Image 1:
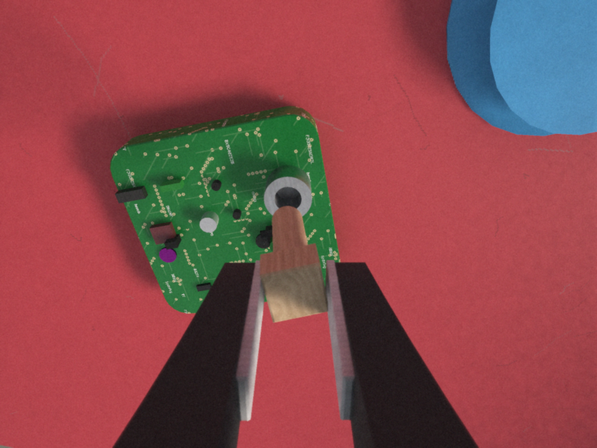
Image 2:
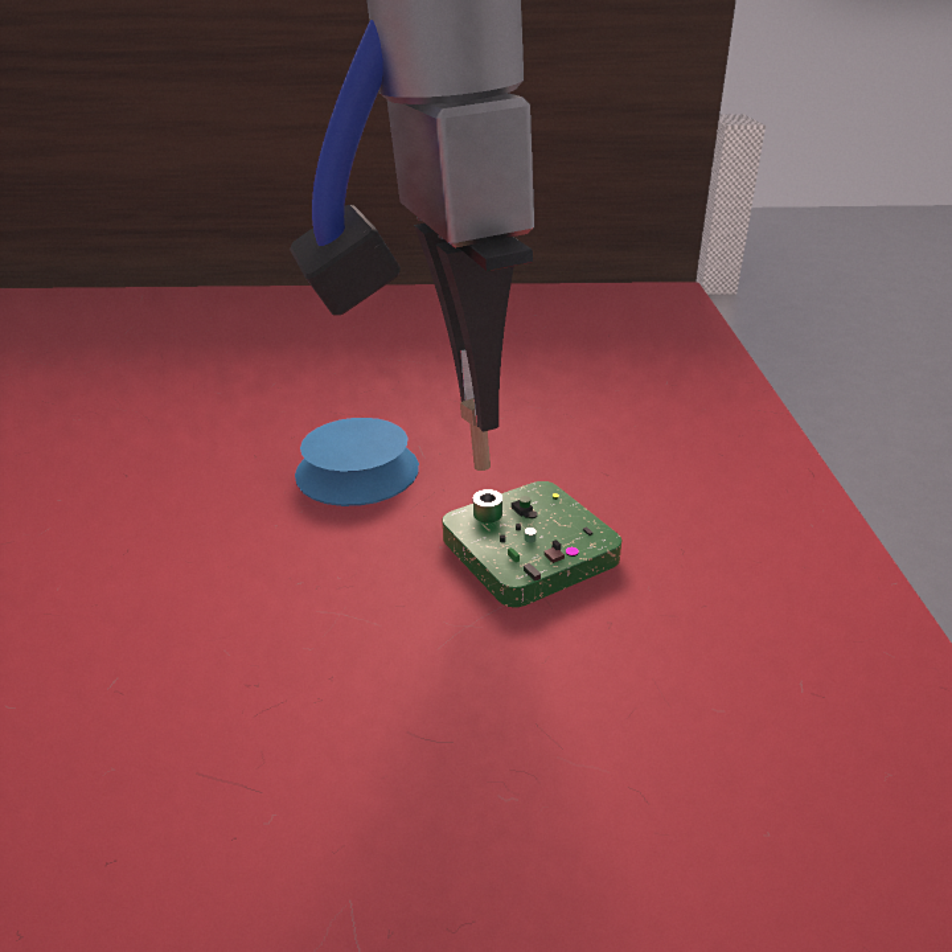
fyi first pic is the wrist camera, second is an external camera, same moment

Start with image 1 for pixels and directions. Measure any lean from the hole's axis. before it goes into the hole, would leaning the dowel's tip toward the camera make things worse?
no
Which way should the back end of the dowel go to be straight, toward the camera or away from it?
Away from the camera, by 3°.
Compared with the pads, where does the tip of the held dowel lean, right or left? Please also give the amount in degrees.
left, 4 degrees
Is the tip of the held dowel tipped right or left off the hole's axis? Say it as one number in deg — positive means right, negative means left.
-4
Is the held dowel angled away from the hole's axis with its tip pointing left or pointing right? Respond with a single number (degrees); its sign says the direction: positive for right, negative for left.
-4
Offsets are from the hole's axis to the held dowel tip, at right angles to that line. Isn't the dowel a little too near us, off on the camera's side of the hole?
Yes
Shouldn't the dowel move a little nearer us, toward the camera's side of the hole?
No
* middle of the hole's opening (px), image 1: (288, 199)
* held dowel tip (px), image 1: (287, 220)
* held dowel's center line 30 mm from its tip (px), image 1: (293, 271)
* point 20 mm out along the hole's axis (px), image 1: (287, 225)
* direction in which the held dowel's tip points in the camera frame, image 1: [-0.07, -0.42, 0.90]
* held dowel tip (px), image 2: (482, 466)
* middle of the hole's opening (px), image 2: (487, 497)
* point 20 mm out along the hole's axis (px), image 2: (487, 468)
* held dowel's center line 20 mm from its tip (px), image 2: (479, 435)
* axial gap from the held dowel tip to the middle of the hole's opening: 22 mm
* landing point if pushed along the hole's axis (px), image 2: (482, 498)
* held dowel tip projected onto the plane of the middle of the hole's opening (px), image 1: (288, 191)
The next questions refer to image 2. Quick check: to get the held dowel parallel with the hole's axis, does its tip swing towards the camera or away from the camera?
away
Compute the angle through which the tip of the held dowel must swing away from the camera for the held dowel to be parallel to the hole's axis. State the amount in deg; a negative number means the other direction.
2
